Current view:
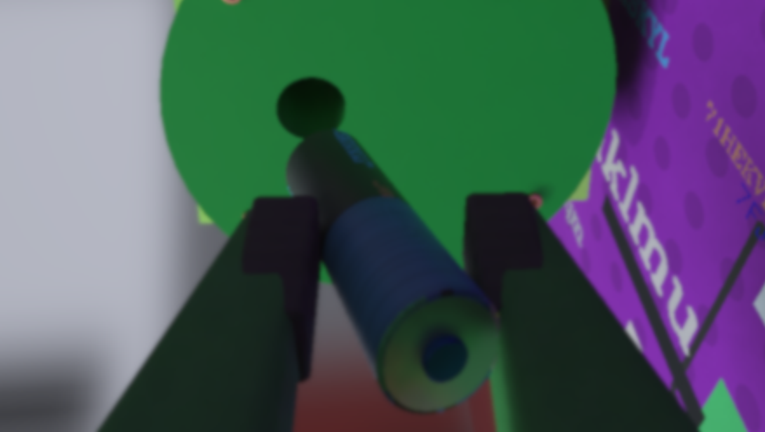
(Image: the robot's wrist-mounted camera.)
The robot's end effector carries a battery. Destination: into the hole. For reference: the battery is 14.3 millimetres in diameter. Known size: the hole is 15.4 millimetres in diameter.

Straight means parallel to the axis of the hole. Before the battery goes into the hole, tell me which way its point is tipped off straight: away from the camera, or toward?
Away

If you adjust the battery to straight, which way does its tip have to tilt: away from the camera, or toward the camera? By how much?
Toward the camera, 9 degrees

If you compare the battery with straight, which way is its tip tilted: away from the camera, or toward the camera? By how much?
Away from the camera, 9 degrees

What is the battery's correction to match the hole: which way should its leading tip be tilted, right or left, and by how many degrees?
Right, 13 degrees

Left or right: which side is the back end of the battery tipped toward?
Right

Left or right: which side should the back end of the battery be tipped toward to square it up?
Left

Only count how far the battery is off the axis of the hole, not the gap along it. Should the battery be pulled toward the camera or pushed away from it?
pushed

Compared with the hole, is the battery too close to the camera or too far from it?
Too close

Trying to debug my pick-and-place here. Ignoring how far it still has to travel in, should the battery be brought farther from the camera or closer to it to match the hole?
Farther

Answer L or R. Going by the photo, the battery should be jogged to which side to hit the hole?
L

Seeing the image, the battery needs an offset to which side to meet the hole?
The left

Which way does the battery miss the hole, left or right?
right
